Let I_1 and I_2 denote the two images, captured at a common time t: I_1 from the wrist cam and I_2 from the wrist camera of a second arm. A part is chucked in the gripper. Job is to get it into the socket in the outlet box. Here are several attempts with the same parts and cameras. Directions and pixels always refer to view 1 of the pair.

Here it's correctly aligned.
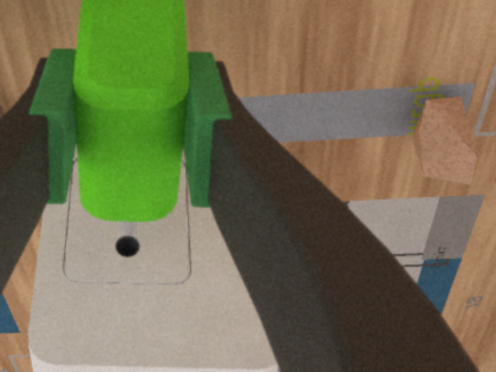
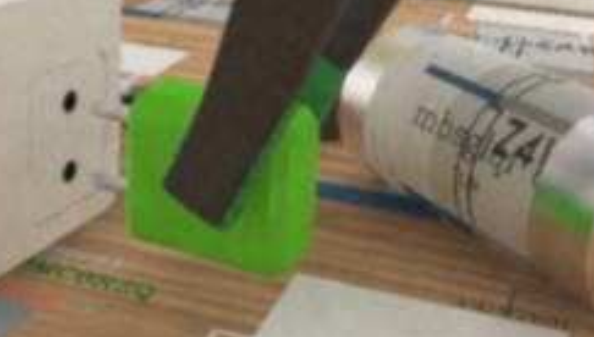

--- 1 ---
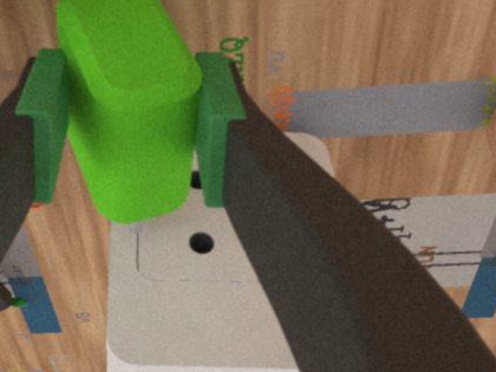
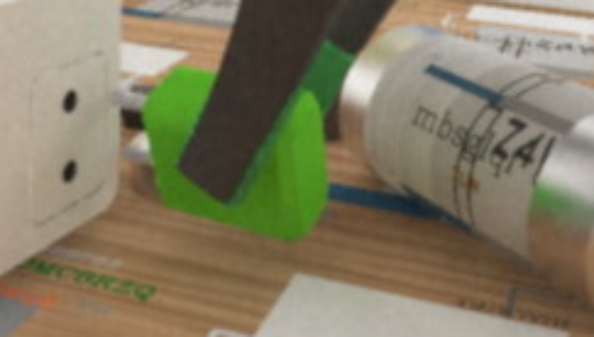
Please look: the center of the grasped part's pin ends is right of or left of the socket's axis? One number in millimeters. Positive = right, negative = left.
-19.6
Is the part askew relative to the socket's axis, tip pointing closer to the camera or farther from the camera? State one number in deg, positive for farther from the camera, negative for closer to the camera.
0.0
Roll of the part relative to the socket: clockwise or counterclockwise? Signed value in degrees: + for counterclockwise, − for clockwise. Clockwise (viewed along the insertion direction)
20.7
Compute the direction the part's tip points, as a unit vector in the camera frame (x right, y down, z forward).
[-0.02, 0.74, 0.68]

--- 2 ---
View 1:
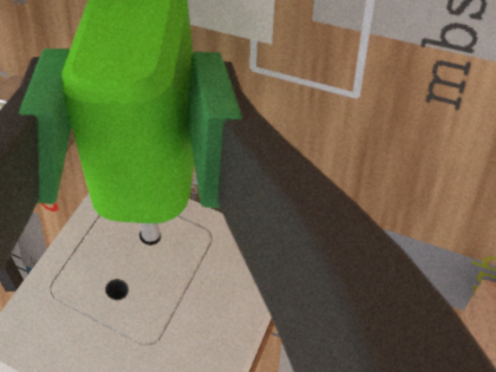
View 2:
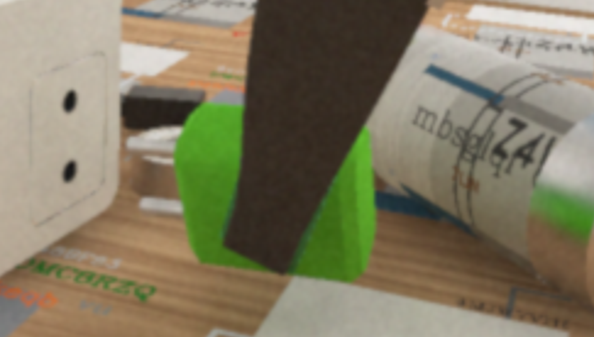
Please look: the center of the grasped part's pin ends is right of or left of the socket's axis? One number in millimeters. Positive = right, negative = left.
4.6
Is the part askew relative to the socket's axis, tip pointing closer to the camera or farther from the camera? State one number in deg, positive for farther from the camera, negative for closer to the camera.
-0.1
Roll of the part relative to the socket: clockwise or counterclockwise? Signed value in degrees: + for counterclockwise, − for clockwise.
18.3
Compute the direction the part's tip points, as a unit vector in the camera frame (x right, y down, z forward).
[0.14, 0.77, 0.62]

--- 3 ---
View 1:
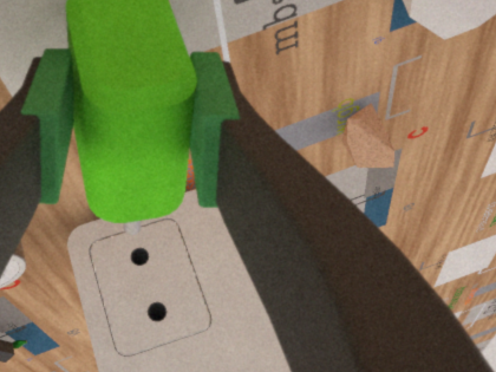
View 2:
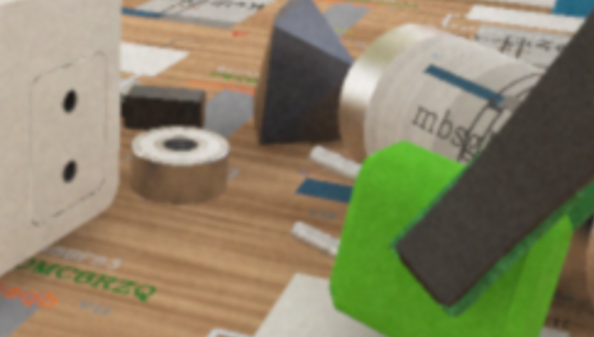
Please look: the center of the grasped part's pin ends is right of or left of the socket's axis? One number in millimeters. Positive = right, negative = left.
-1.9
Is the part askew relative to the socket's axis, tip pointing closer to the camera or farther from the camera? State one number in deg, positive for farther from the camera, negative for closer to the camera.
-8.7
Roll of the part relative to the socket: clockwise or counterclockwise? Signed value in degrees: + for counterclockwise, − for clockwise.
-4.9
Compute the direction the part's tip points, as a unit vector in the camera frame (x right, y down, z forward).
[-0.02, 0.74, 0.68]

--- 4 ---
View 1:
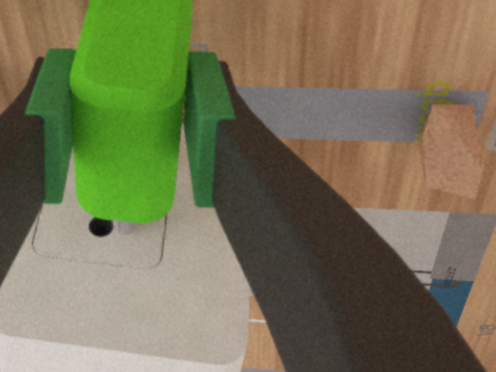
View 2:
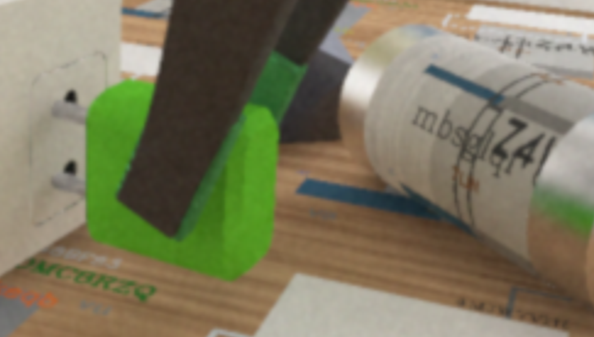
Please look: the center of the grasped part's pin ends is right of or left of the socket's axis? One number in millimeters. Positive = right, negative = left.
6.0
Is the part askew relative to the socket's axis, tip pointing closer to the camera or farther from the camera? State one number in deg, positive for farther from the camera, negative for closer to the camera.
0.0
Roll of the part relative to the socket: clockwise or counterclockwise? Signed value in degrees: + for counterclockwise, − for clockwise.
0.4
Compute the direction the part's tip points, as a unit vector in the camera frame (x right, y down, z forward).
[-0.02, 0.74, 0.68]
